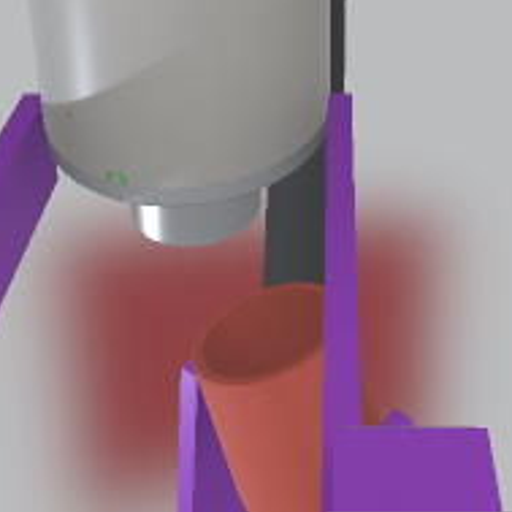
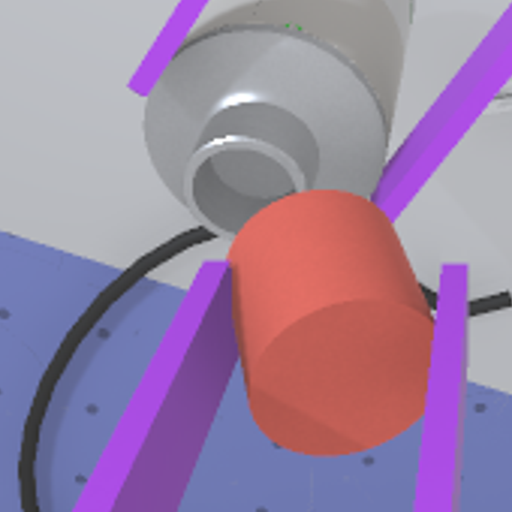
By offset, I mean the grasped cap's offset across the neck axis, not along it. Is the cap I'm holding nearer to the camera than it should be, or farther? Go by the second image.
It's nearer than it should be.
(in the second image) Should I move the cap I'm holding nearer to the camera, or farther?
I should move it farther.
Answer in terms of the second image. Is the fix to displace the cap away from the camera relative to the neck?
Yes
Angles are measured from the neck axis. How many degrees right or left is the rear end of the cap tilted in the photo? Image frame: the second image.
18° right.
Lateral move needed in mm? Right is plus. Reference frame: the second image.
-13.5 mm
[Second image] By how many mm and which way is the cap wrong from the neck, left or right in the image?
13.5 mm right
